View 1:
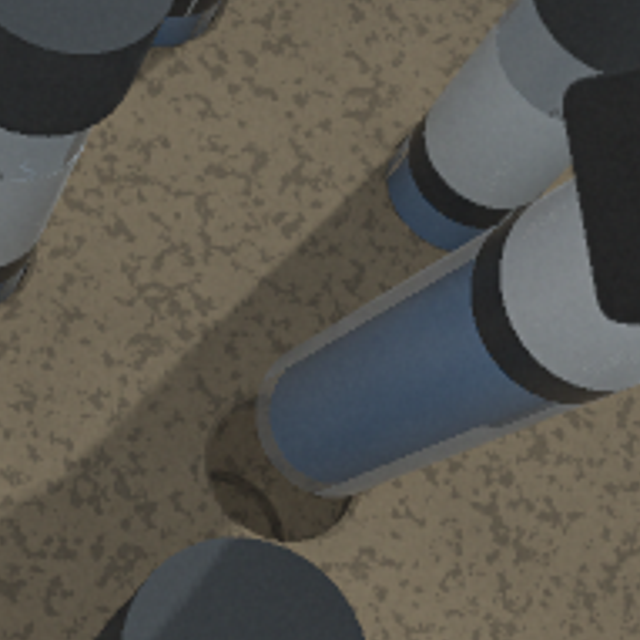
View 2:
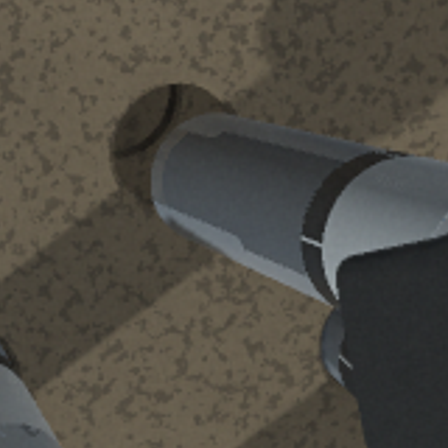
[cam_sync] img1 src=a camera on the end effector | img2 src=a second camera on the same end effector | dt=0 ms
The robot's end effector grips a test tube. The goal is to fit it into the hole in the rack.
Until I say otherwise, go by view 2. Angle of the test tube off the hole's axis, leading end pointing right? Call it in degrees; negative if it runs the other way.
0
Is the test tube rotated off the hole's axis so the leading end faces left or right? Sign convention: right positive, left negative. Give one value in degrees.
0
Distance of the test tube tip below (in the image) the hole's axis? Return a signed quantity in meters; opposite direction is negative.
0.0001
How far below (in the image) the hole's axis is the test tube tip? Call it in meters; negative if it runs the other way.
0.0001
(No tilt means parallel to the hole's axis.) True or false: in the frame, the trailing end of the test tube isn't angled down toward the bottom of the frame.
True
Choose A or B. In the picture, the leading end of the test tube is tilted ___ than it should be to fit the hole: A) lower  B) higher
A
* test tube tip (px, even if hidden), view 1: (325, 420)
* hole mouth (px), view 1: (284, 465)
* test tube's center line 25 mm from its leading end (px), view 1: (430, 369)
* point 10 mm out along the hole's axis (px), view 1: (314, 433)
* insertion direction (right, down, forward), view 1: [-0.26, 0.41, 0.88]
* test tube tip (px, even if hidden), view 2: (210, 177)
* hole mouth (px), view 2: (176, 147)
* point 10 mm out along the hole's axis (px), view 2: (201, 169)
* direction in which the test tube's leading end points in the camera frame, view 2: [-0.20, -0.25, 0.95]
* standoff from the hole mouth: 0.0135 m
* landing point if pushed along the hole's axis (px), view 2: (176, 148)
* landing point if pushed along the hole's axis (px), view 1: (284, 464)
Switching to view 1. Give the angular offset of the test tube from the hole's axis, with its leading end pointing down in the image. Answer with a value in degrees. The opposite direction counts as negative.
-9
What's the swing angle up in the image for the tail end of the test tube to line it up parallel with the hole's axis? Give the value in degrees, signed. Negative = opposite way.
9
